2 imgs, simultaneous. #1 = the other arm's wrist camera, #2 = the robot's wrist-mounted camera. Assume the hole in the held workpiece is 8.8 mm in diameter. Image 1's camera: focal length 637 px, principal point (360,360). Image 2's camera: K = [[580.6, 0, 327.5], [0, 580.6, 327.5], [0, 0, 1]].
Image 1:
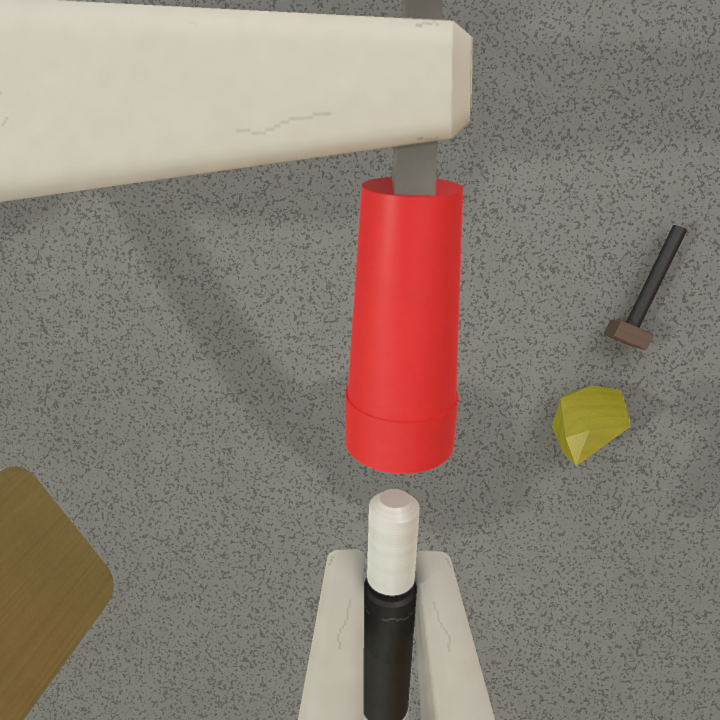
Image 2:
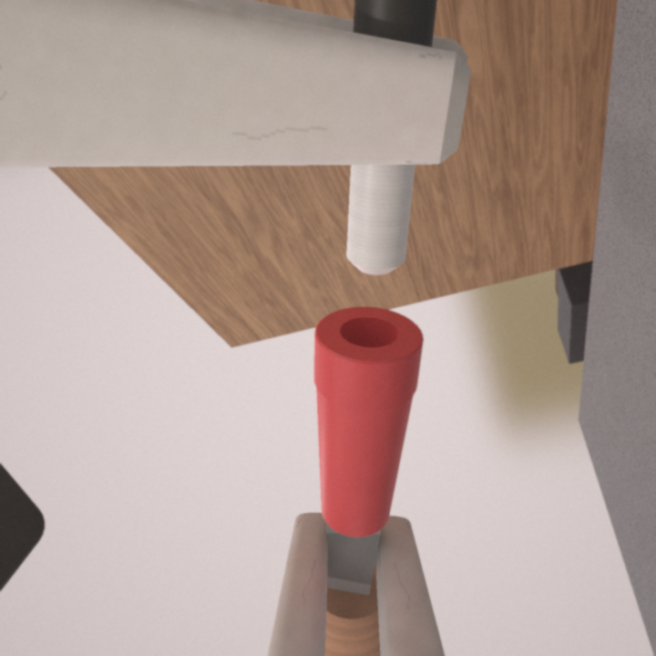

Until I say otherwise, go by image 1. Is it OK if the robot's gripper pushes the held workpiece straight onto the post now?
Yes. It's lined up and straight, so push it straight on.
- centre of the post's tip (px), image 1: (394,498)
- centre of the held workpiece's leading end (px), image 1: (399,442)
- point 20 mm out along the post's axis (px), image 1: (400,389)
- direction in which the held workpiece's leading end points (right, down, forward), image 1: [-0.02, 0.89, 0.45]
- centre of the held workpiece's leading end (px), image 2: (369,331)
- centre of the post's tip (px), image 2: (375,267)
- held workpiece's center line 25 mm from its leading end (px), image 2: (359,455)
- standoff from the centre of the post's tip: 11 mm
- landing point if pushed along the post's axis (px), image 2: (374,266)
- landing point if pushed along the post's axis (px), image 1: (396,498)
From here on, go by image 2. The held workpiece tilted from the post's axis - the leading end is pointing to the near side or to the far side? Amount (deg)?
0 deg
